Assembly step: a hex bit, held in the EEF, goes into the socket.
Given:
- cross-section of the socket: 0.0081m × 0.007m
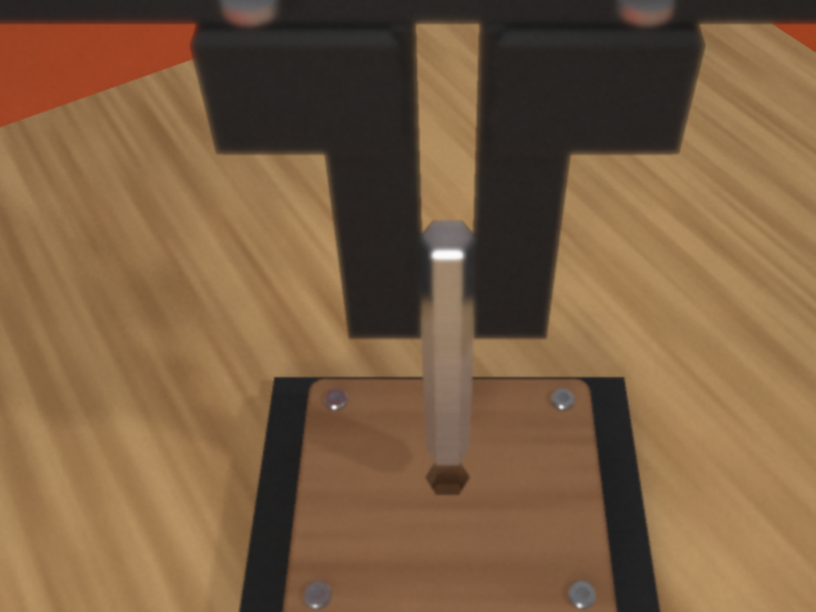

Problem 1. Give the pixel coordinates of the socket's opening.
[447, 477]
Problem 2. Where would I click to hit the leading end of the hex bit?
[447, 449]
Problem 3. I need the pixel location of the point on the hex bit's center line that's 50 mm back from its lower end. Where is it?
[447, 252]
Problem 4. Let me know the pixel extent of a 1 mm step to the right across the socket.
5.6
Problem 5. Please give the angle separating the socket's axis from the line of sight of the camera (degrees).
29 degrees
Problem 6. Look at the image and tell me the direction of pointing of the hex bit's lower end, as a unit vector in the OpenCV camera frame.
[0.00, 0.67, 0.74]
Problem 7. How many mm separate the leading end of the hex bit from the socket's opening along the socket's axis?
10.0 mm
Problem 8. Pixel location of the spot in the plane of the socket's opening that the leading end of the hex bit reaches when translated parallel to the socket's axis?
[447, 478]
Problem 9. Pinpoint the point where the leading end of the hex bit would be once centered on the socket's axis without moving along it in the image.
[447, 448]
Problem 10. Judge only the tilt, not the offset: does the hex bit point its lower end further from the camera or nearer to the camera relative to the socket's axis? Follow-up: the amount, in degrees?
0 degrees
